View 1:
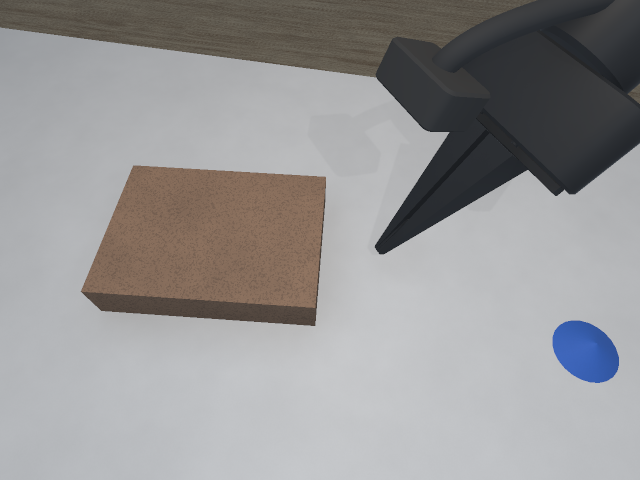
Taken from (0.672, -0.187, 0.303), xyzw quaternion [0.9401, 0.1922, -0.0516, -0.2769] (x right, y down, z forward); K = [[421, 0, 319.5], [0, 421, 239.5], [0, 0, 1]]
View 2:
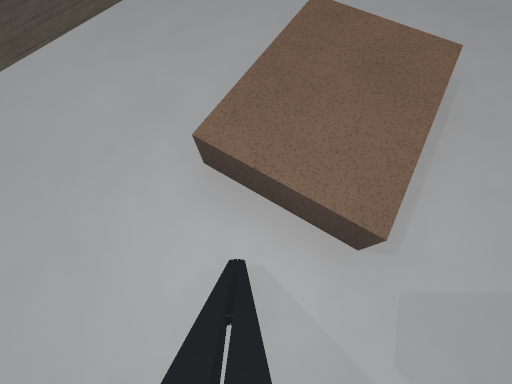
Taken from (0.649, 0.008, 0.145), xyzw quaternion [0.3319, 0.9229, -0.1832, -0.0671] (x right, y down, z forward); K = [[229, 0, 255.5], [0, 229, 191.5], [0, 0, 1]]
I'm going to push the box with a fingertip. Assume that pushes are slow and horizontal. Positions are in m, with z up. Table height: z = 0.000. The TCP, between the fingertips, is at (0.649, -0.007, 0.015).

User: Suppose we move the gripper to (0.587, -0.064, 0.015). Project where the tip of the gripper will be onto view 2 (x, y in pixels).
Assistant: (259, 136)

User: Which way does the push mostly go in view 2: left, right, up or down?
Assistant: up

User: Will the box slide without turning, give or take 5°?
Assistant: No.

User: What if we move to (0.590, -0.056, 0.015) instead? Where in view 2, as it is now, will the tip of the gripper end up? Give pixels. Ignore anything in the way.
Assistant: (262, 146)

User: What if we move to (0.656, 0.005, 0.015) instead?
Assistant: (241, 291)
